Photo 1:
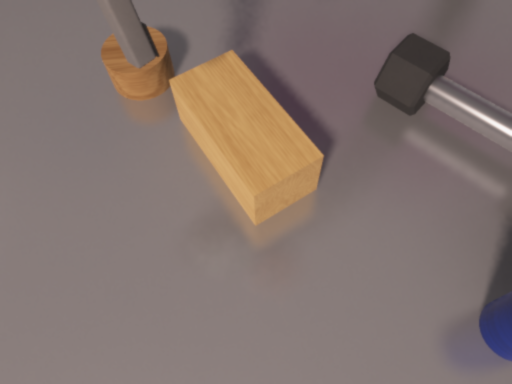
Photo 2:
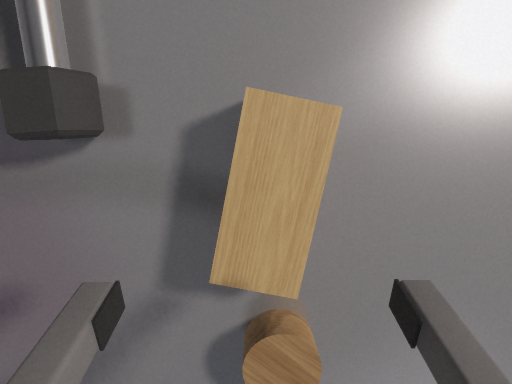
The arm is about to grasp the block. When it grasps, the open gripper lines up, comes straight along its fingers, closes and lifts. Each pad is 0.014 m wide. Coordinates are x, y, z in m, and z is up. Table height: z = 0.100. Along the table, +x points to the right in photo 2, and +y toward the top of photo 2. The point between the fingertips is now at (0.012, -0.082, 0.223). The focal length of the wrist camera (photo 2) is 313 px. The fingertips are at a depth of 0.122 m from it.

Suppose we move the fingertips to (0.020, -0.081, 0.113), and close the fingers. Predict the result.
It's held firmly, and lifts cleanly.
